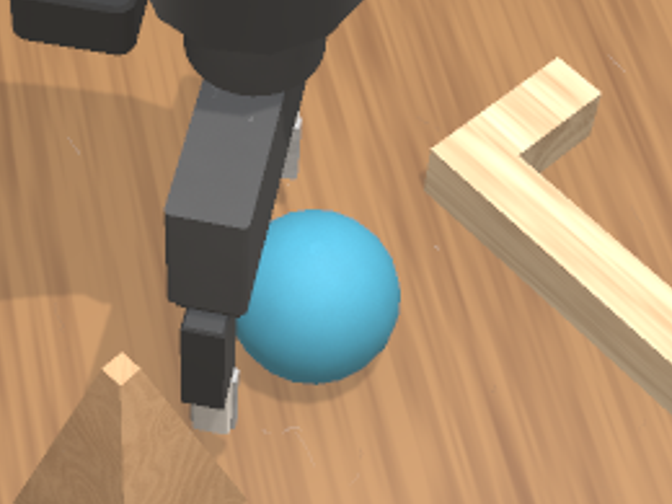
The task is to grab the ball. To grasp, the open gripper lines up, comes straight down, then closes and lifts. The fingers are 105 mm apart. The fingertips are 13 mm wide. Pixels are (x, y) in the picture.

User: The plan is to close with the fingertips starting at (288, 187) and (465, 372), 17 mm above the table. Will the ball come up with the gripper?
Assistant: No
